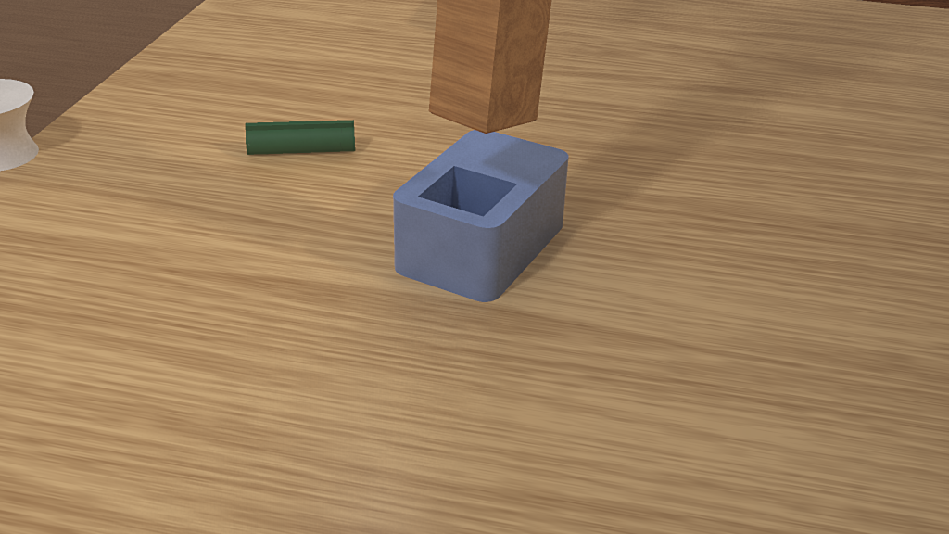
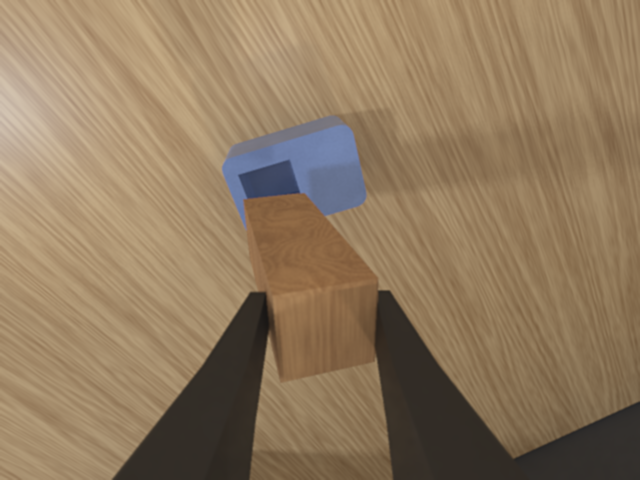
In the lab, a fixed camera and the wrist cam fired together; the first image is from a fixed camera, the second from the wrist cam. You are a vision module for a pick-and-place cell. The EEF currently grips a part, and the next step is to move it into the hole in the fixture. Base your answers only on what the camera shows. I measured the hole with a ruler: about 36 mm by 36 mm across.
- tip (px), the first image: (482, 117)
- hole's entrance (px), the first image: (468, 190)
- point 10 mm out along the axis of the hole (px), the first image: (468, 172)
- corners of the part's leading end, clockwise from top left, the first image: (432, 113), (480, 103), (533, 121), (485, 133)
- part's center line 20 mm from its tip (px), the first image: (487, 75)
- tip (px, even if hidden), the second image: (276, 224)
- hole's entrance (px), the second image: (272, 191)
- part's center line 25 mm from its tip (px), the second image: (284, 240)
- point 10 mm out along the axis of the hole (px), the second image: (272, 196)
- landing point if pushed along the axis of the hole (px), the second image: (275, 200)
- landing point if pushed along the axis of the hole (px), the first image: (480, 193)
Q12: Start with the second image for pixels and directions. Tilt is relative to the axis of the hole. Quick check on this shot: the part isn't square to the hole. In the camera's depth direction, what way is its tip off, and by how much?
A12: Away from the camera, 4°
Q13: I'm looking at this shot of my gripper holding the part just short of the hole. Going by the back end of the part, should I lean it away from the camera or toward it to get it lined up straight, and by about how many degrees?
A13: Away from the camera, 4°
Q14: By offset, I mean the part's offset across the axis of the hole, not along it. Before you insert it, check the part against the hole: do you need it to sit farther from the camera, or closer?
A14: Closer
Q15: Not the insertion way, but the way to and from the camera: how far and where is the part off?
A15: 6 mm too far from the camera
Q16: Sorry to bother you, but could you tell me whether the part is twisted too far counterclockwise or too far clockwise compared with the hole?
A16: Clockwise
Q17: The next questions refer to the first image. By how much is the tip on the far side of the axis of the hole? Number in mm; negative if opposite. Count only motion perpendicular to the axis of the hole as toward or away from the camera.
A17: -3
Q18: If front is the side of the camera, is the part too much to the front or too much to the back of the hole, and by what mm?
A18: Too much to the front, 3 mm.
